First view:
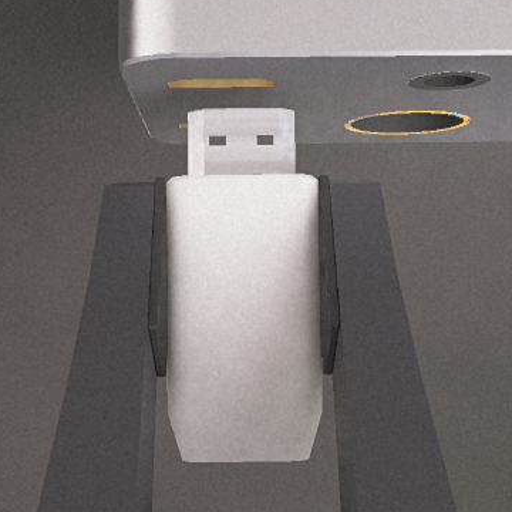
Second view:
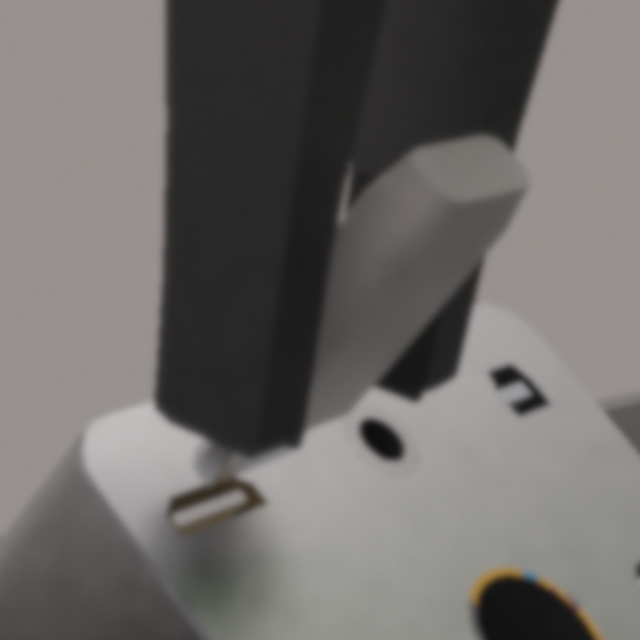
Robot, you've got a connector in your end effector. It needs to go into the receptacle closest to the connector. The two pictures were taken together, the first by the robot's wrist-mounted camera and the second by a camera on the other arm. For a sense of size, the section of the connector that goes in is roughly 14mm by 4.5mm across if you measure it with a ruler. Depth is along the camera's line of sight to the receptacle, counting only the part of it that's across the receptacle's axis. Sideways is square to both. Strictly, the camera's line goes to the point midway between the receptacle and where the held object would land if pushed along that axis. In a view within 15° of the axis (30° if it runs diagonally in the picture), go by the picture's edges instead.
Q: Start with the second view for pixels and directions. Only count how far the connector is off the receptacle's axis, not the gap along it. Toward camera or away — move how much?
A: 3.2 mm toward the camera.
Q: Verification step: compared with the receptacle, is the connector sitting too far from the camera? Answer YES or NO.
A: YES
